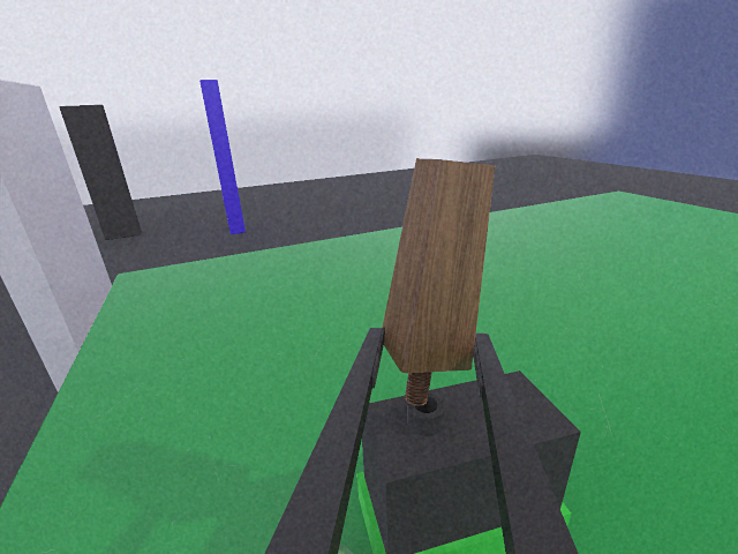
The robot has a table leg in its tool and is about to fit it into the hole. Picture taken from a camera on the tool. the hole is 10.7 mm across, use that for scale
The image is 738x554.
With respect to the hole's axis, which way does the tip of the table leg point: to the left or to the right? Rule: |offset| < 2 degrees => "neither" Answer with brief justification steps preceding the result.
Tip at (415, 399)
50 mm back along its center line: (433, 289)
If it were straight, that would be at (417, 296)
The difference has a component of 15.8 px to the right
At about 2.64 px/mm, that's 15.8 / 2.64 = 6.0 mm
Its back end leans asin(6.0 / 50) = 7° that way, so its tip points to the left
So: Left
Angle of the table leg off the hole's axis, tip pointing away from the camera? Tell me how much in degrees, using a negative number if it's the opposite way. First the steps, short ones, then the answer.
If it were straight, the table leg would be seen about 48° from end-on
It's seen about 57° from end-on
Its back end leans 57 - 48 = 9° further from the camera, so its tip points nearer to the camera
So: -9
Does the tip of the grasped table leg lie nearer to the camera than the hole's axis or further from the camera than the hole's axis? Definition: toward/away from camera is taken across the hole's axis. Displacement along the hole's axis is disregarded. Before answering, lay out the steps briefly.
Tip at (415, 399), hole at (425, 404)
Gap along the axis ≈ 5.9 mm
Pushed straight in, it lands at (415, 409)
Its miss has a component of 6.4 px nearer to the camera
Scale that way ≈ 1.64 px/mm
Offset = 6.4 / 1.64 = 3.9 mm
So: Nearer
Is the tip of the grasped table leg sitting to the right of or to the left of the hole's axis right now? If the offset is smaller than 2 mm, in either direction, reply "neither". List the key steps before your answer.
Tip at (415, 399), hole at (425, 404)
Gap along the axis ≈ 5.9 mm
Pushed straight in, it lands at (415, 409)
Its miss has a component of 10.0 px to the left
Scale that way ≈ 2.3 px/mm
Offset = 10.0 / 2.3 = 4.3 mm
So: Left
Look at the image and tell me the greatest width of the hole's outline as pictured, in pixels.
24 px
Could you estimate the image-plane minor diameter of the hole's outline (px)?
17 px
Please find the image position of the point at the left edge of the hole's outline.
(413, 403)
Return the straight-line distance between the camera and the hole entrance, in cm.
18.0 cm
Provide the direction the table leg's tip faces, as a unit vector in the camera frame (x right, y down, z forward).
[-0.10, 0.95, 0.29]
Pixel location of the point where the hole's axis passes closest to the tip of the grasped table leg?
(426, 393)
